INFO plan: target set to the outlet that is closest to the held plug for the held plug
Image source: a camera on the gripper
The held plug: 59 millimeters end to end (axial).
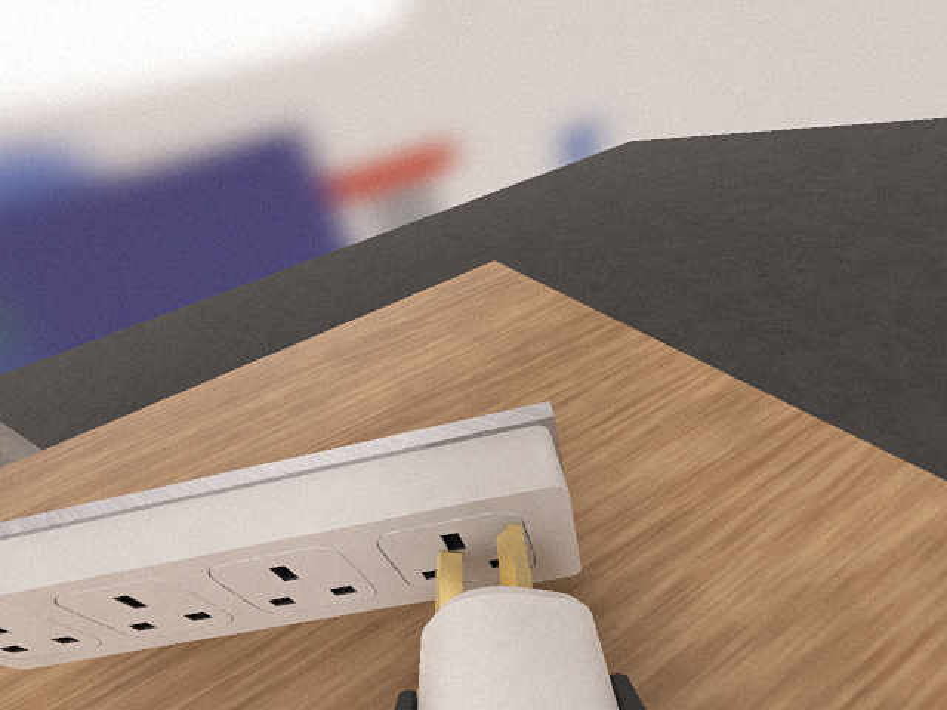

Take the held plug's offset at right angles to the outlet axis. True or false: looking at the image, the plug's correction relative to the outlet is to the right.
False
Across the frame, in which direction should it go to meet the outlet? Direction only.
left
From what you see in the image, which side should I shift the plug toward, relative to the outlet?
The left
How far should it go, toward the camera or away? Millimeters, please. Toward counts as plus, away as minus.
-8.4 mm
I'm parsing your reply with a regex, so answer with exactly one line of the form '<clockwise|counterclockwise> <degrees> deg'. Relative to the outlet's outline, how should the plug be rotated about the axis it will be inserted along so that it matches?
counterclockwise 37 deg
